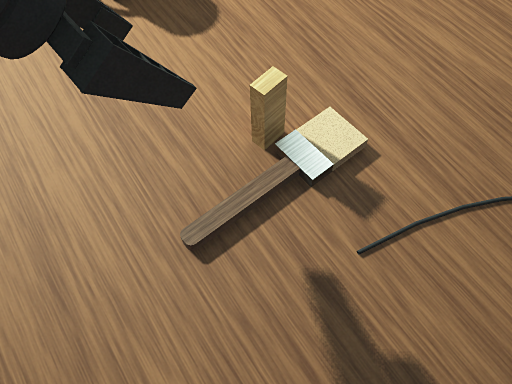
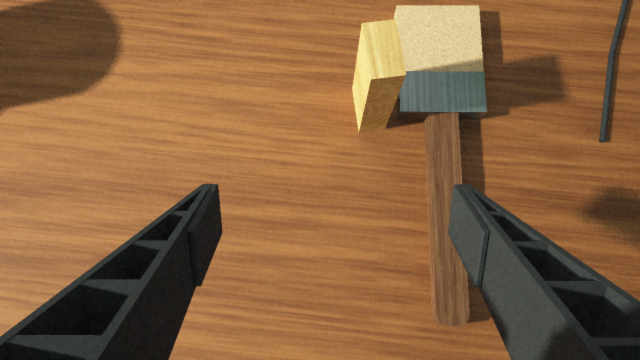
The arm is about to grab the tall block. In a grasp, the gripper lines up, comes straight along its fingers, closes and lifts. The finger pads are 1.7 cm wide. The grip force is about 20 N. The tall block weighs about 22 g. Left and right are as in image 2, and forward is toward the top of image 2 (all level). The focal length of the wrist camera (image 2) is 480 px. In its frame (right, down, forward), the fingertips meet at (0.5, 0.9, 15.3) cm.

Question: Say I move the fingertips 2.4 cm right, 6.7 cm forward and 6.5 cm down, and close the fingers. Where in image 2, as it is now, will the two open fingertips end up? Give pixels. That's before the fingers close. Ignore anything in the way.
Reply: (304, 91) and (456, 91)

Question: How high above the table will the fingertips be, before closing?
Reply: 6.7 cm

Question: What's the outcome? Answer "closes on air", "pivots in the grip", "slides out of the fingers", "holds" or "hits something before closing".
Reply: holds
